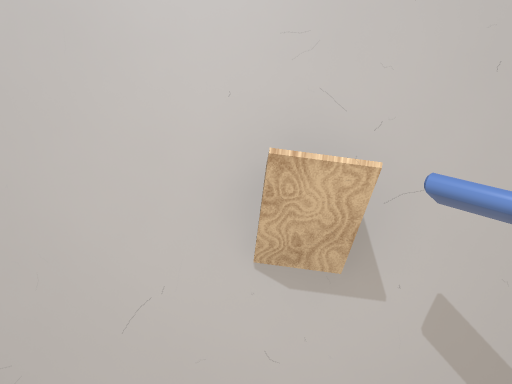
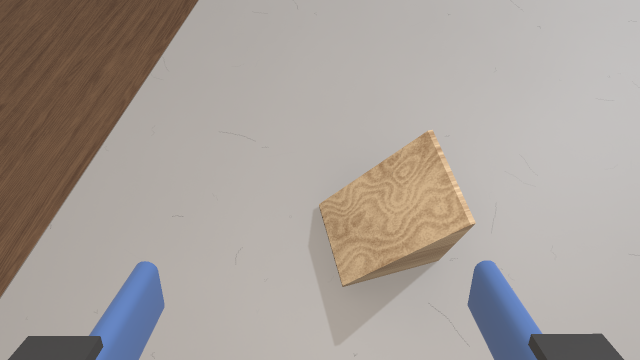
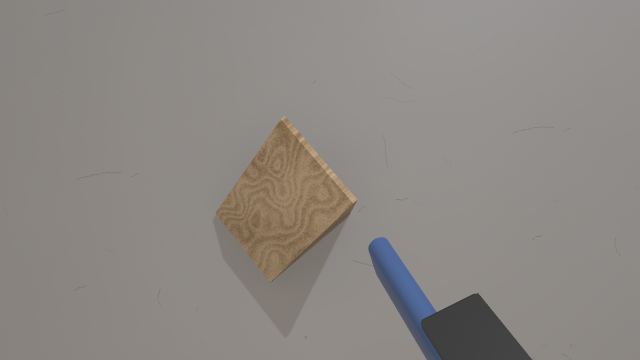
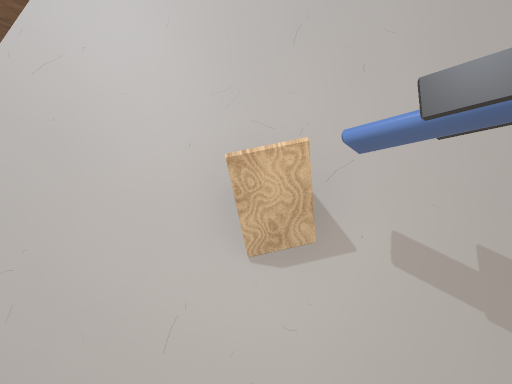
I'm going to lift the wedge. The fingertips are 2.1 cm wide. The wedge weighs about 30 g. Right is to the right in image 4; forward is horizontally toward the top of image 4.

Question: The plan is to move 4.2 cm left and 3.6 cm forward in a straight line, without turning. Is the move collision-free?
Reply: Yes
